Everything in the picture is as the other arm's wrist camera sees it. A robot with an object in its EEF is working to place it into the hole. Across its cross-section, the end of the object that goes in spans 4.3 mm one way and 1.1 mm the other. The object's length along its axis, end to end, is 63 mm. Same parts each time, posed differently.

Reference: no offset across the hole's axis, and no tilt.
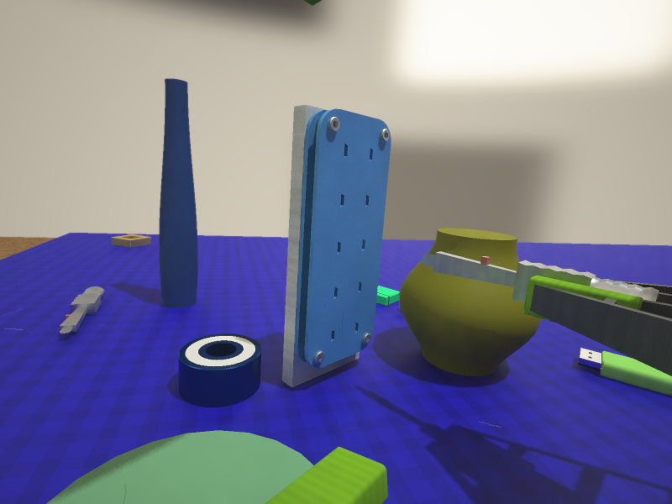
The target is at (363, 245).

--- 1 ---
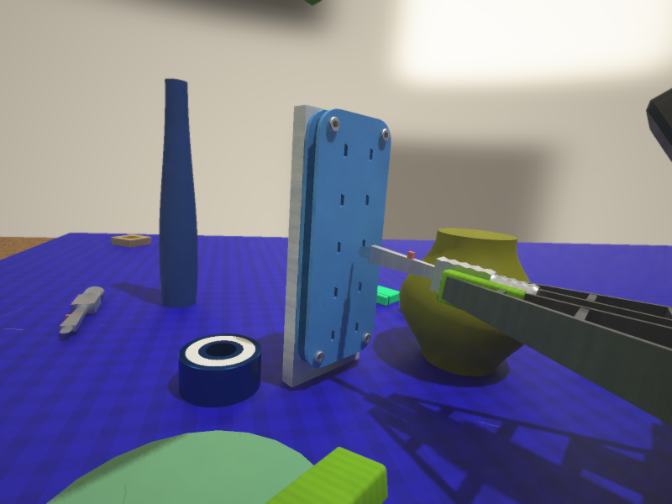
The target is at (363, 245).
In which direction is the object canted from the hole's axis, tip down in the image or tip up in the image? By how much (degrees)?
up, 3 degrees
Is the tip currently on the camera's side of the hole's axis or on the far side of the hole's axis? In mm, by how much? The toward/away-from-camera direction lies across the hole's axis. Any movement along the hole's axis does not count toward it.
camera's side, 4.5 mm
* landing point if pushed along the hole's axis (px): (355, 249)
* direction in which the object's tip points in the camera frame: [-0.77, -0.24, 0.59]

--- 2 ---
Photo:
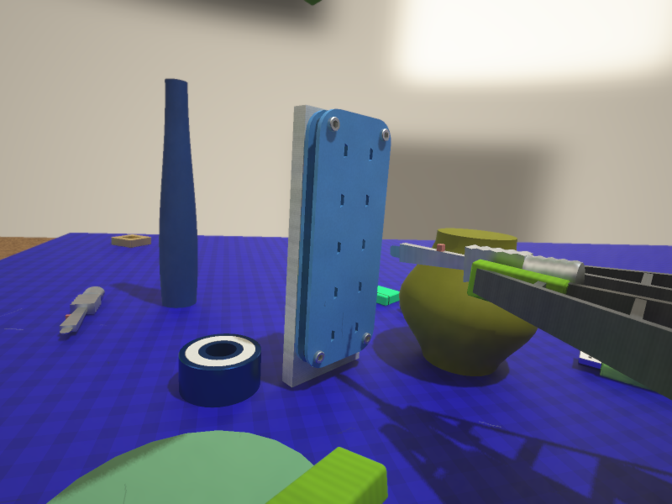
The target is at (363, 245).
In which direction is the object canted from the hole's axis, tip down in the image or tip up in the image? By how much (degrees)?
down, 3 degrees
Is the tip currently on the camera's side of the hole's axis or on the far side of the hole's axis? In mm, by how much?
far side, 1.1 mm
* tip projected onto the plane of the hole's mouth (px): (365, 244)
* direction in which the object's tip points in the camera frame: [-0.65, -0.13, 0.75]

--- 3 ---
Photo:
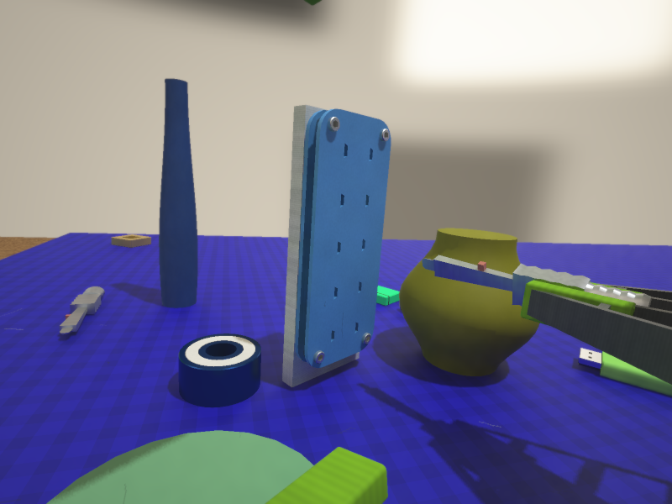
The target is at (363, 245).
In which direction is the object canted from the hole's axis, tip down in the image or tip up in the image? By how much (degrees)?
0 degrees
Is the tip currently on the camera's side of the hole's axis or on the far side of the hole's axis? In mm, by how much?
far side, 2.7 mm
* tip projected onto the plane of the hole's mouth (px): (367, 249)
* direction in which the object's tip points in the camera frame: [-0.71, -0.18, 0.68]

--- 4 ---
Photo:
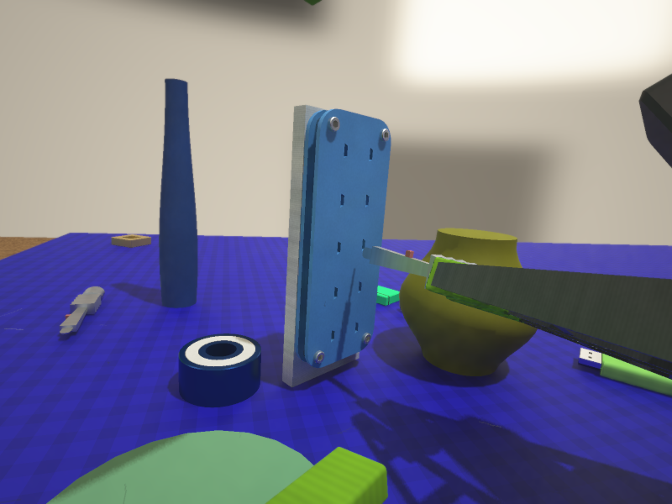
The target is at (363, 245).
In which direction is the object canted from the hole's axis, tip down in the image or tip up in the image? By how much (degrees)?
up, 2 degrees
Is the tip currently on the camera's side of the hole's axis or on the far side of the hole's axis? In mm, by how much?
camera's side, 2.8 mm
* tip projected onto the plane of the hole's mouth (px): (357, 250)
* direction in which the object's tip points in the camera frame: [-0.65, -0.20, 0.74]

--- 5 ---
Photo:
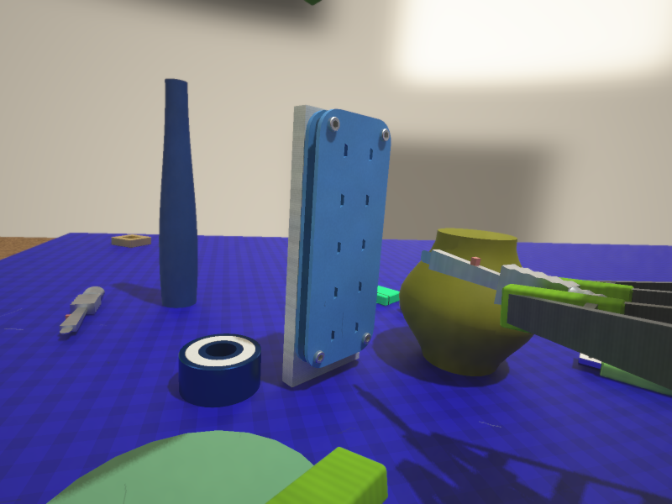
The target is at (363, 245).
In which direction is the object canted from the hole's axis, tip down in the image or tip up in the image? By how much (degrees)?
up, 5 degrees
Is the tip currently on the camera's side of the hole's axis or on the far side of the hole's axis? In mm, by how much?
far side, 0.1 mm
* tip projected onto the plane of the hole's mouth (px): (364, 242)
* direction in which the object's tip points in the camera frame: [-0.53, -0.24, 0.81]

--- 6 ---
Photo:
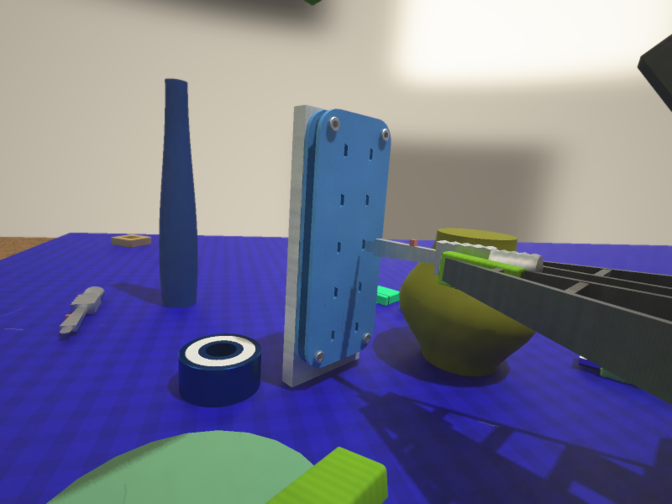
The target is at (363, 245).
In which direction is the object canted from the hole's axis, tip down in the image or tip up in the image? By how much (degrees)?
down, 3 degrees
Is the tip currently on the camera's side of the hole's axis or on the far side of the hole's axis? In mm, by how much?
camera's side, 1.4 mm
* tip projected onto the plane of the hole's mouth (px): (361, 244)
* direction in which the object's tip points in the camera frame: [-0.71, -0.13, 0.69]

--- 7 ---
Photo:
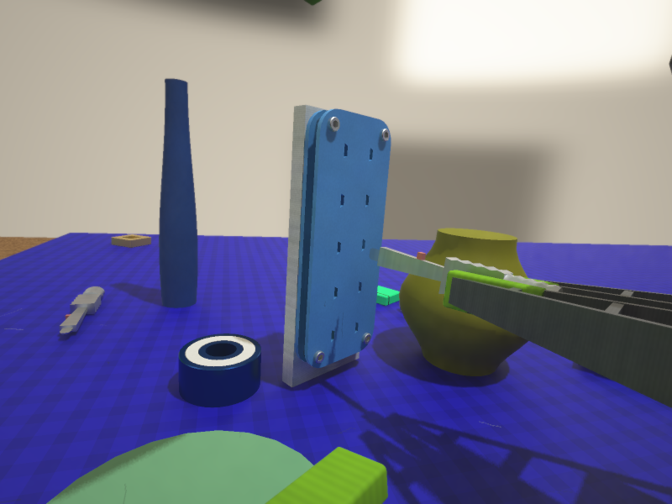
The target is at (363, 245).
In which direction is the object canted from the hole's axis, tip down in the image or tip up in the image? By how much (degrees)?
up, 2 degrees
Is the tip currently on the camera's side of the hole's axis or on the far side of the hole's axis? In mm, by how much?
camera's side, 7.8 mm
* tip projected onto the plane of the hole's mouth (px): (349, 248)
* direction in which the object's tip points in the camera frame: [-0.66, -0.21, 0.72]
